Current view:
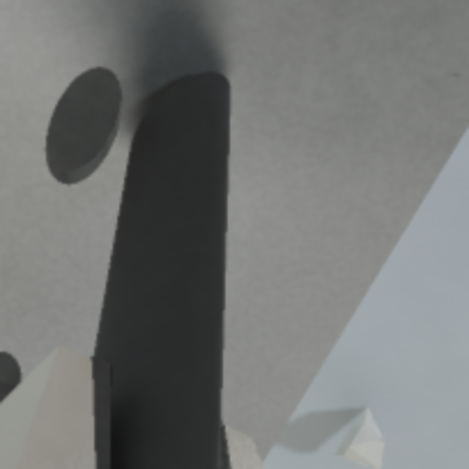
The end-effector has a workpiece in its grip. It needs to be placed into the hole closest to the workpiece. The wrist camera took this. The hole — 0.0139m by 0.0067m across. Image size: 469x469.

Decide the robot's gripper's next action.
Swing the workpiece's rear end 7° to the right, pivoting on its leading end. Roll it 18° anticlockwise, as seen from its rear end. Shift the workpiece 9 mm to the left and 1 mm further from the camera. Then push it straight in.
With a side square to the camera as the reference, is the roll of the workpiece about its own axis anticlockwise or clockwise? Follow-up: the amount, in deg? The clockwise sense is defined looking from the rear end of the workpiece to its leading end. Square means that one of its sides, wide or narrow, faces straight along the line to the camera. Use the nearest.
33° clockwise
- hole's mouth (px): (83, 128)
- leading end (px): (178, 124)
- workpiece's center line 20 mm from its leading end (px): (165, 247)
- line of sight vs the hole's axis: 32°
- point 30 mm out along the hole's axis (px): (80, 338)
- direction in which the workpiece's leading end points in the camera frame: [0.10, -0.59, 0.80]
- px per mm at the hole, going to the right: 10.2
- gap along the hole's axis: 1 mm
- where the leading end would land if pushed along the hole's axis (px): (178, 116)
